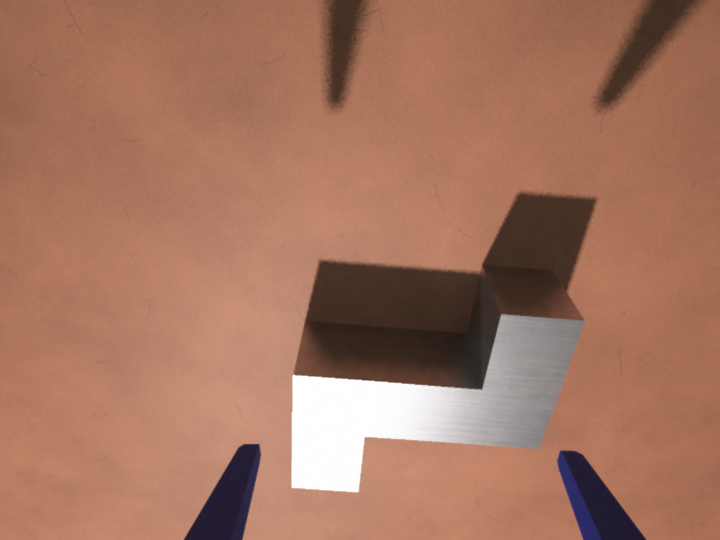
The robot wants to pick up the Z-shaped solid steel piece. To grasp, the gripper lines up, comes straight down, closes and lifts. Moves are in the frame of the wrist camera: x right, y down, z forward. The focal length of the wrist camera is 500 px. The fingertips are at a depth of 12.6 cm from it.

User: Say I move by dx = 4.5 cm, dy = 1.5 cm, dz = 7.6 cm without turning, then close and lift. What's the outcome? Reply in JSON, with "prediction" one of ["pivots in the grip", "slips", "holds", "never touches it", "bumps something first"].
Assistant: {"prediction": "slips"}
